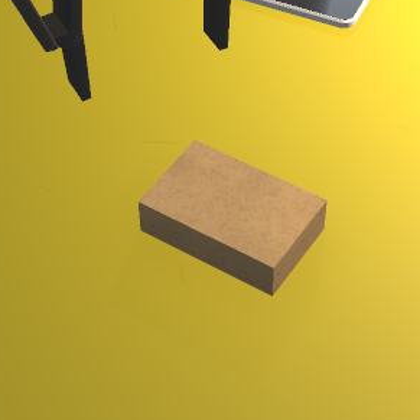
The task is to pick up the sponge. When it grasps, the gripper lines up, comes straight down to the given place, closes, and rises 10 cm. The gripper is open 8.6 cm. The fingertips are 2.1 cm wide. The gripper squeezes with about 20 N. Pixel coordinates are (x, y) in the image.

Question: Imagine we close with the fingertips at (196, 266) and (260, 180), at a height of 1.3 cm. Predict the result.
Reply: It's held firmly, and lifts cleanly.
